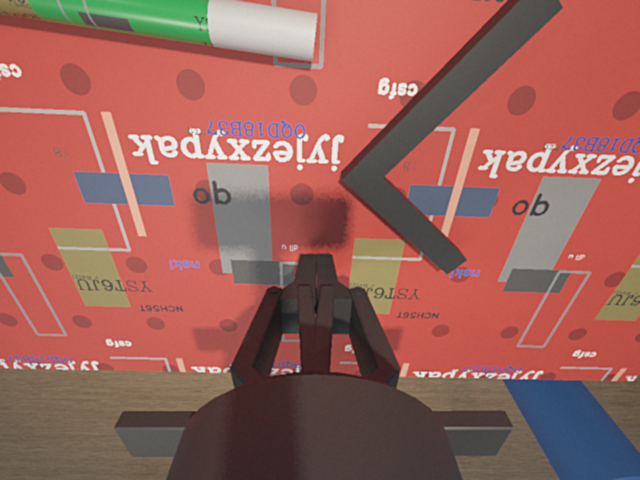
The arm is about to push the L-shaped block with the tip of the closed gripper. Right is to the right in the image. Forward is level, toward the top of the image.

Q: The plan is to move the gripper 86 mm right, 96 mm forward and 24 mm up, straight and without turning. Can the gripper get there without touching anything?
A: Yes.
